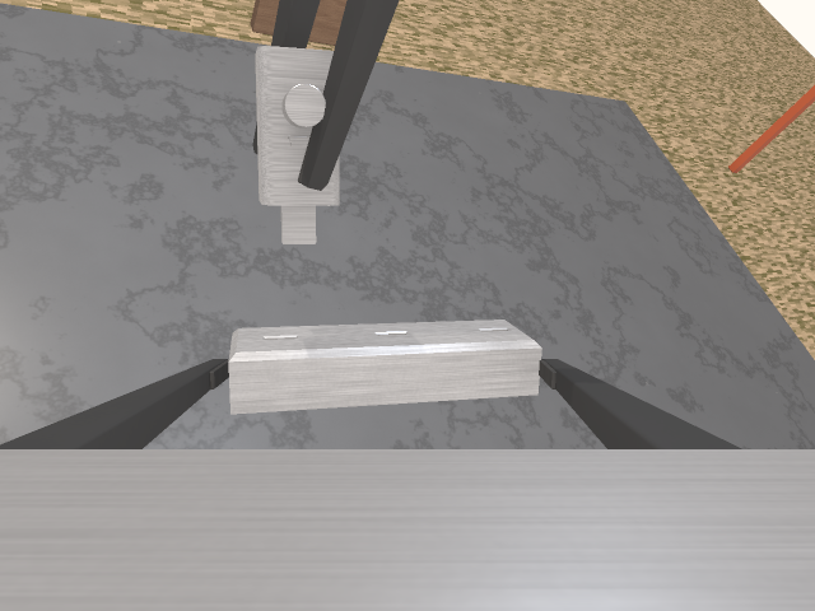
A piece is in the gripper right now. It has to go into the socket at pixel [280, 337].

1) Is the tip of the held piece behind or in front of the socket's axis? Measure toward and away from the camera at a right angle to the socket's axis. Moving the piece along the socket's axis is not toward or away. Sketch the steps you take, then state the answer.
Leading end at [298, 243], socket at [280, 337]
Gap along the axis ≈ 27.7 mm
Pushed straight in, it lands at [300, 350]
Its miss has a component of 13.0 px toward the viewer
Scale that way ≈ 1.12 px/mm
Offset = 13.0 / 1.12 = 11.6 mm
Answer: in front
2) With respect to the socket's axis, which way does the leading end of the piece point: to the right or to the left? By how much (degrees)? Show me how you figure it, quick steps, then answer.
Leading end at [298, 243]
30 mm back along its center line: [297, 117]
If it were straight, that would be at [297, 117]
The difference has a component of 0.0 px to the left
At about 4.29 px/mm, that's 0.0 / 4.29 = 0.0 mm
Its back end leans asin(0.0 / 30) = 0° that way
Answer: 0 degrees
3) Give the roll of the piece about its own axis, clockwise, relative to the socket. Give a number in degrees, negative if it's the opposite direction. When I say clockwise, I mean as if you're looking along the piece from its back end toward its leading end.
-3
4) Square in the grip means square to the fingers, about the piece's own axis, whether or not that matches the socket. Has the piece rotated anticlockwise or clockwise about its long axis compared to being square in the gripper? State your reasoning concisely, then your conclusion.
Across its leading end, its midline runs from [282, 243] to [314, 243]
Square in the fingers, that would run from [284, 244] to [313, 242]
So it's rolled about 19° clockwise
Answer: clockwise
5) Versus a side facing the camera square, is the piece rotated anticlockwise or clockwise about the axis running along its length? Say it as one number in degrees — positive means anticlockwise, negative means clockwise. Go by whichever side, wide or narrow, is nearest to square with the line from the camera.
6
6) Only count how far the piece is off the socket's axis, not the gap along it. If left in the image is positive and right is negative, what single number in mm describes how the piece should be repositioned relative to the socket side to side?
+5.0 mm
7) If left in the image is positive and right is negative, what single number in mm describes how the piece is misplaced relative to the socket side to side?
-5.0 mm
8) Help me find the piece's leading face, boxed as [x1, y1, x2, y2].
[282, 243, 315, 244]
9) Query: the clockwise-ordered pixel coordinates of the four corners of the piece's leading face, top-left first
[282, 243], [314, 243], [315, 244], [283, 244]
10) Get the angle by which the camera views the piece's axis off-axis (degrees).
82 degrees
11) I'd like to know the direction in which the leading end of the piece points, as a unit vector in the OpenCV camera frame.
[-0.03, 0.97, 0.24]
